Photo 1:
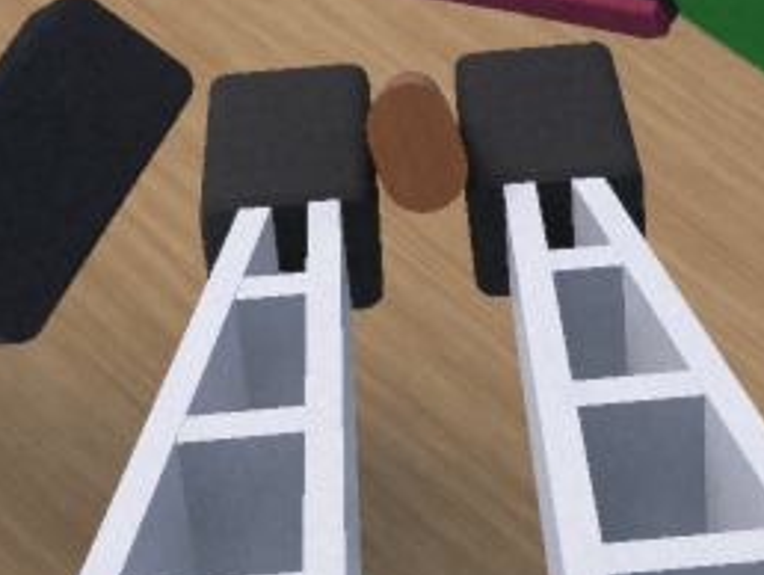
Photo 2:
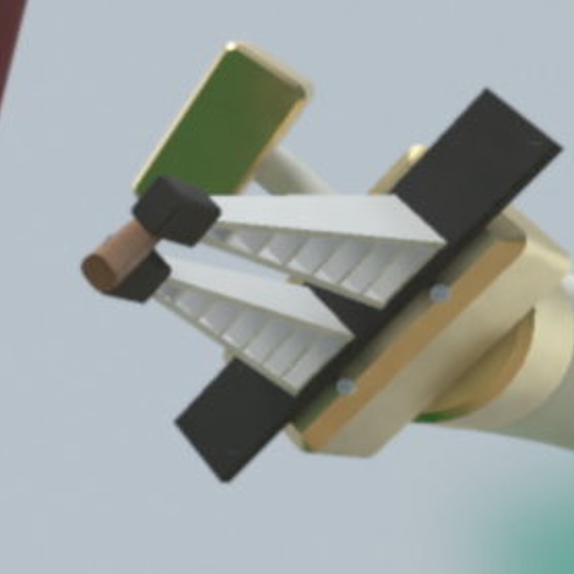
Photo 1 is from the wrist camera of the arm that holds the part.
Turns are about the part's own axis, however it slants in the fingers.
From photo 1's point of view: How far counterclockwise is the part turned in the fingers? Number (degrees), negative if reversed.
12
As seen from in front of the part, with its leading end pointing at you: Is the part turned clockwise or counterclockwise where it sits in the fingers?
Clockwise
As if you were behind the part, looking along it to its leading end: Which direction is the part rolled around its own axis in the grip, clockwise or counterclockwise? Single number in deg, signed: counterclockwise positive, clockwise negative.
12
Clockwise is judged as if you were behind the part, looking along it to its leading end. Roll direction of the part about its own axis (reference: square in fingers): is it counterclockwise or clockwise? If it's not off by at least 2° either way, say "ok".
Counterclockwise
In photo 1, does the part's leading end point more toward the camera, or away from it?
Away
